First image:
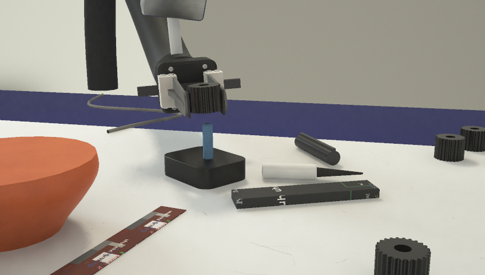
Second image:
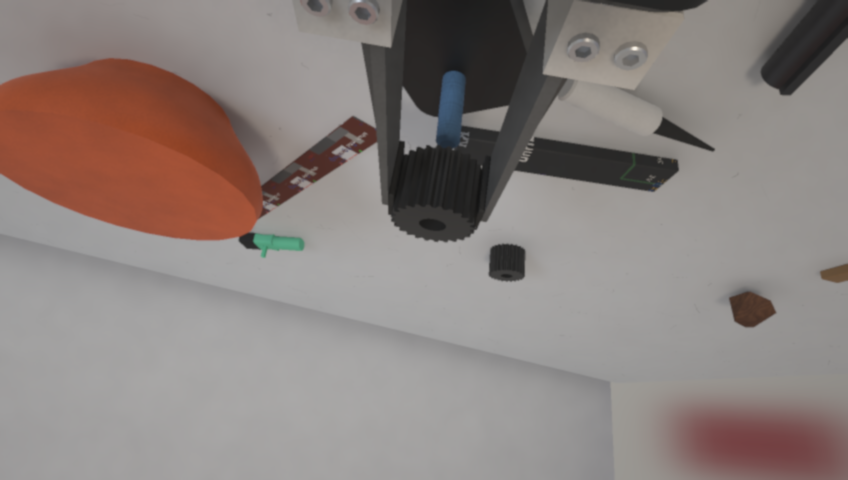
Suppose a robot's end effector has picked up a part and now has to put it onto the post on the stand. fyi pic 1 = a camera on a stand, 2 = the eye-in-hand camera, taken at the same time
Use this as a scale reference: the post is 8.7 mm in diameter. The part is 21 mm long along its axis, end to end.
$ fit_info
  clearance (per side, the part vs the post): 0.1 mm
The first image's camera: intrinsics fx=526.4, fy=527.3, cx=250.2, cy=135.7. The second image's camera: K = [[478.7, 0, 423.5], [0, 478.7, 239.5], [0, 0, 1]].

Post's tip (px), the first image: x=207, y=123
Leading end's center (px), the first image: x=205, y=110
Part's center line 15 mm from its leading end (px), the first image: x=204, y=92
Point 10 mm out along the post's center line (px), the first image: x=207, y=112
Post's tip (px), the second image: x=447, y=145
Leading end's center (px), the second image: x=441, y=168
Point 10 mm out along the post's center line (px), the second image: x=444, y=169
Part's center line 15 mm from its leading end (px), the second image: x=435, y=207
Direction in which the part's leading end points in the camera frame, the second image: [0.15, -0.91, 0.39]
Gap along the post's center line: 11 mm
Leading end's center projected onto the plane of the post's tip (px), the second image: x=444, y=141
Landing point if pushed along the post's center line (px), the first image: x=205, y=123
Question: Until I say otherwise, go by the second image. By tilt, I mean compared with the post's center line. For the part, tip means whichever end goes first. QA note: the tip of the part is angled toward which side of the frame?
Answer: Right
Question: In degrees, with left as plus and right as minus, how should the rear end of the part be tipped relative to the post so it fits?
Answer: -3°
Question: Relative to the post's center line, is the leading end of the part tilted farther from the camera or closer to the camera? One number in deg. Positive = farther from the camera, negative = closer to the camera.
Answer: 0
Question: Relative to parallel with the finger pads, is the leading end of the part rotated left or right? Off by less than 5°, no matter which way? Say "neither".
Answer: neither
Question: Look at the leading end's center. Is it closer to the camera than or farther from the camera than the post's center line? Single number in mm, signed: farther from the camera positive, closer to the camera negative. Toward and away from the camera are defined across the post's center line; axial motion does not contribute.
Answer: -2
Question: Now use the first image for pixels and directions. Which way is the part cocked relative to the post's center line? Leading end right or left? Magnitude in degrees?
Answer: 3° right
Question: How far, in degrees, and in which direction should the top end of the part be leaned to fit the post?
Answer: 3° to the right
